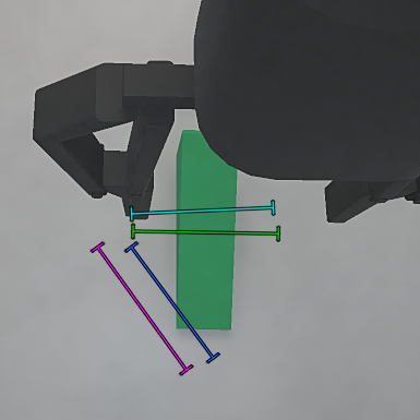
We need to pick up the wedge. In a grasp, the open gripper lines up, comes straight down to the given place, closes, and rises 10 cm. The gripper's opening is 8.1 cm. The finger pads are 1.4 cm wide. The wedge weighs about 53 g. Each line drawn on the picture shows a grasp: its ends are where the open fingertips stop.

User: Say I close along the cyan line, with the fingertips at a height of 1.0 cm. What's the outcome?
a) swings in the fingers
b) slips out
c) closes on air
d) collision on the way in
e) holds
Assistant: e
